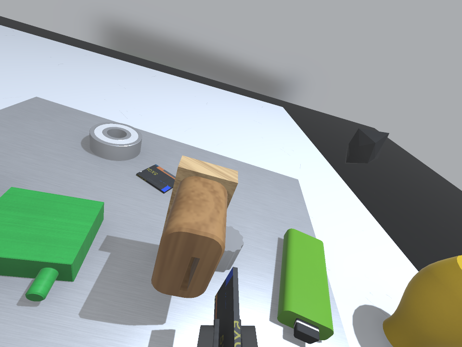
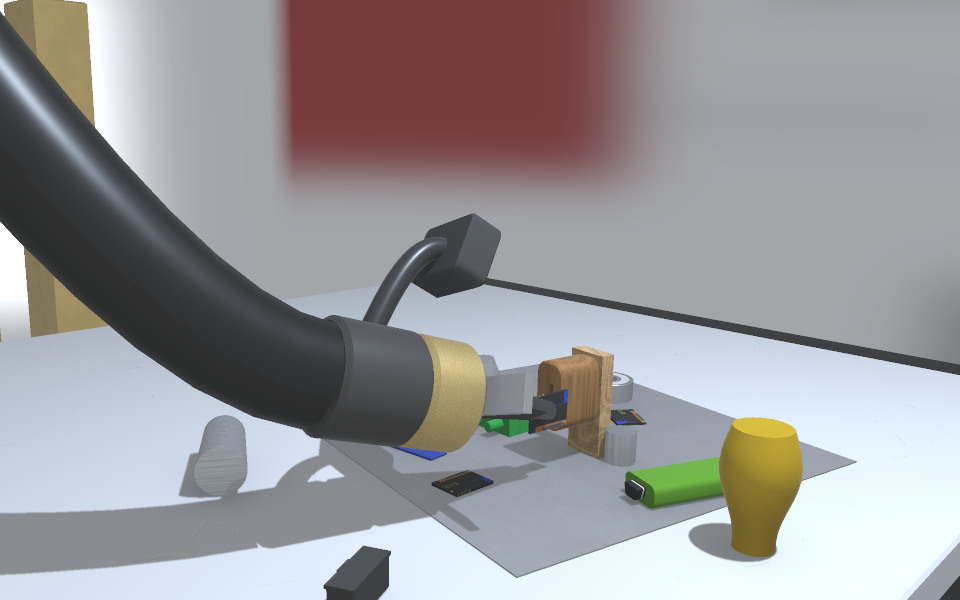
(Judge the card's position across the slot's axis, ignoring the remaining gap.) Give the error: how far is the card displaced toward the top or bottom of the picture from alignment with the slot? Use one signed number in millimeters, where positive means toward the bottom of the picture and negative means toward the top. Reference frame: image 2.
+5.1 mm
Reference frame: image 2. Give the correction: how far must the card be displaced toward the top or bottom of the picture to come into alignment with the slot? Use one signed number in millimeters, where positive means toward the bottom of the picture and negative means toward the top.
-5.1 mm
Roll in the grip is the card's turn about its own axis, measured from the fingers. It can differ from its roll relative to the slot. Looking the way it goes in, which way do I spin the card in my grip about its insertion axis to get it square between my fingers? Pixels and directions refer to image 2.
Counterclockwise
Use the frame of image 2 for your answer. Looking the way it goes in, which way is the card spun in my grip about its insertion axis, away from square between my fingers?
Clockwise
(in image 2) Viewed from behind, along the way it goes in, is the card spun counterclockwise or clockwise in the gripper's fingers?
clockwise
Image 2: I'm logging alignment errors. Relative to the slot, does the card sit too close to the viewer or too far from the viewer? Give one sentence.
It sits too close to the viewer.
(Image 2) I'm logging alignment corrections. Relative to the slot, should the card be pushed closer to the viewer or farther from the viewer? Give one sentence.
It should be pushed farther from the viewer.
